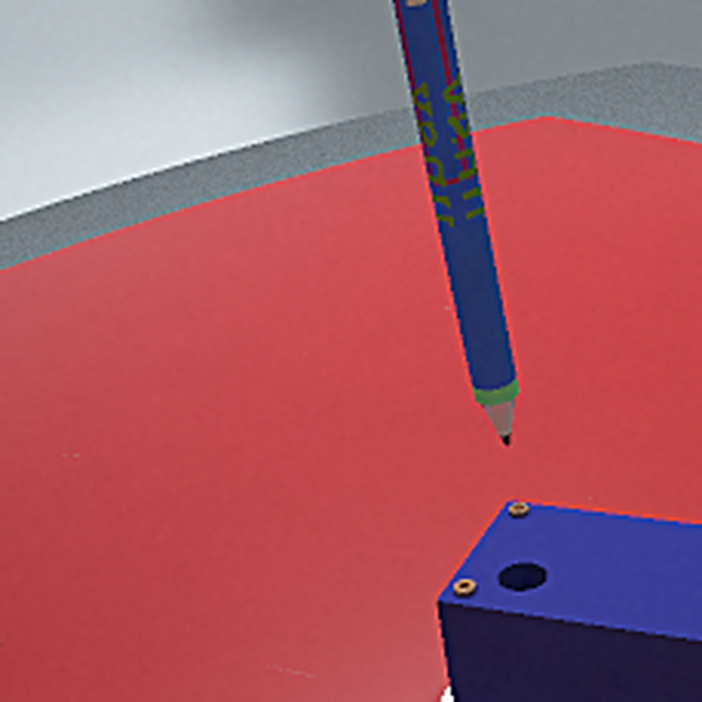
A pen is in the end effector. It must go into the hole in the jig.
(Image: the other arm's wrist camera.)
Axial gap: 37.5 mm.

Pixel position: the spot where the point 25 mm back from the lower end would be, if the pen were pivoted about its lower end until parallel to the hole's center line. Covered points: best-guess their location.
x=499, y=346
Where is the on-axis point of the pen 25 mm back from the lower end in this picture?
x=488, y=351
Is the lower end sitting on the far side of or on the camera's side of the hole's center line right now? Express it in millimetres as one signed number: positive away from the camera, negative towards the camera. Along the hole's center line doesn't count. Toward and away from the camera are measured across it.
0
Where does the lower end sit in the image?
x=507, y=445
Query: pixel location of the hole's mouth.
x=522, y=576
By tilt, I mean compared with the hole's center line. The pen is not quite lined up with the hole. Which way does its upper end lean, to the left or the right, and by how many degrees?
To the left, 5.7°
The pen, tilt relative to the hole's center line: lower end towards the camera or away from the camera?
Away
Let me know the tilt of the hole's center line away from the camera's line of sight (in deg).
56.1
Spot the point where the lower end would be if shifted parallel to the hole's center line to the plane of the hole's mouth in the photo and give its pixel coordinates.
x=520, y=577
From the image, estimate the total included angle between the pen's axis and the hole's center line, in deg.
7.1
